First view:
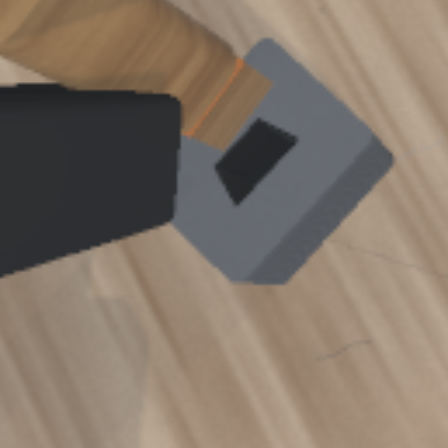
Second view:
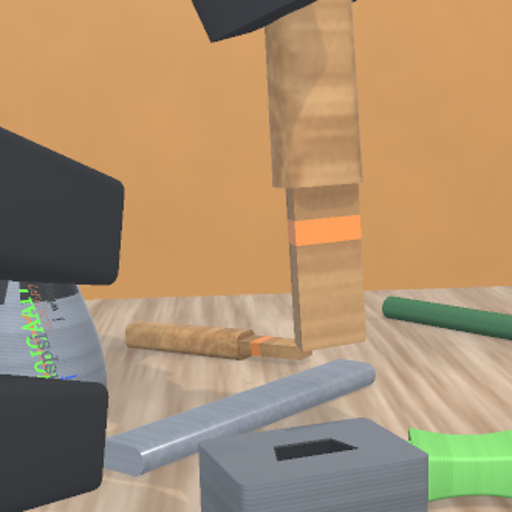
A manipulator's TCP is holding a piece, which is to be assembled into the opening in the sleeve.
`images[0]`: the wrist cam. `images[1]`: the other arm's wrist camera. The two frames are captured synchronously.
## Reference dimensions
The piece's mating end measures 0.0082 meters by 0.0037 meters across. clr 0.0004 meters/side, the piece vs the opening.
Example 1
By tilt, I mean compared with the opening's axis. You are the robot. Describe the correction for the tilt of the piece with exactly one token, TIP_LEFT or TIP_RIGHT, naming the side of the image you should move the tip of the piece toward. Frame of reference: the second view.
TIP_LEFT

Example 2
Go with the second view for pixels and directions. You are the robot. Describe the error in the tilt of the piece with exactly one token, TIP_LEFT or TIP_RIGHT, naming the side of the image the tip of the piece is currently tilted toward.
TIP_RIGHT

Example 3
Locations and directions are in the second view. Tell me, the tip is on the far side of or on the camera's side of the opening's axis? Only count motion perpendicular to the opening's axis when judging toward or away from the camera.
far side

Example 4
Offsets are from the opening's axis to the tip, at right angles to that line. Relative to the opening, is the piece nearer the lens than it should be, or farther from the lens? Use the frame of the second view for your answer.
Farther

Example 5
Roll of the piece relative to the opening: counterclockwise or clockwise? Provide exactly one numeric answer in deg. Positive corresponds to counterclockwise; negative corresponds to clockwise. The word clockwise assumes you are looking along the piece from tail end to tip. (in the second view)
7

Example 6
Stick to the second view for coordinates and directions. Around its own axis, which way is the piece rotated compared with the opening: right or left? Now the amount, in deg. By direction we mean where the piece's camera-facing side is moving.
right, 7°

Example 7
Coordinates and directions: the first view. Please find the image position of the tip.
(235, 107)

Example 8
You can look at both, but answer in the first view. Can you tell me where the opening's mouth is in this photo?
(251, 157)

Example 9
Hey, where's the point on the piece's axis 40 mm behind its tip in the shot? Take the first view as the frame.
(83, 19)

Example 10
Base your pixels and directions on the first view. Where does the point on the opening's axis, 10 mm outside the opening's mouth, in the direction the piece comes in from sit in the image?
(231, 147)

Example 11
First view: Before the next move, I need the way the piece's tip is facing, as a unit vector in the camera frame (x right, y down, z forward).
[0.10, 0.25, 0.96]

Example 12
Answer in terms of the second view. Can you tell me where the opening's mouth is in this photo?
(310, 448)

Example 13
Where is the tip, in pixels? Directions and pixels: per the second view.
(326, 344)

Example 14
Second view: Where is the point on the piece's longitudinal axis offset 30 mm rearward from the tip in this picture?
(311, 69)

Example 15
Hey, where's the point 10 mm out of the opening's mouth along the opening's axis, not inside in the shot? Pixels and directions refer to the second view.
(308, 360)

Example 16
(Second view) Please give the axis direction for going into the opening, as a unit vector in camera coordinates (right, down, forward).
[0.02, 0.98, 0.18]

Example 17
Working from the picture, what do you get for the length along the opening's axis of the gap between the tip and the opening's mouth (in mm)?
11 mm

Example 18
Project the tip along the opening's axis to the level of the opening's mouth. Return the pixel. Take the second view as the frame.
(328, 438)

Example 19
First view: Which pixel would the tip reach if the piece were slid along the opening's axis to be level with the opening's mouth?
(257, 121)
